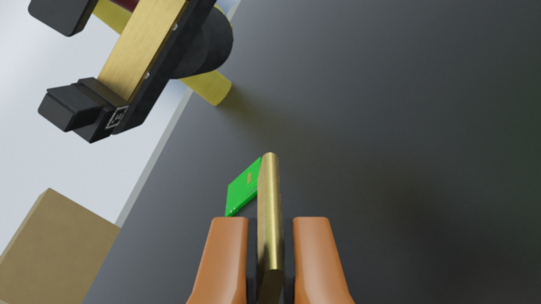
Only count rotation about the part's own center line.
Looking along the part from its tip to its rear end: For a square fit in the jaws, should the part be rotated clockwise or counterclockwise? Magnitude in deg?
10 degrees clockwise

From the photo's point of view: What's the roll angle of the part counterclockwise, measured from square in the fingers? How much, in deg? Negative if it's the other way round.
-10
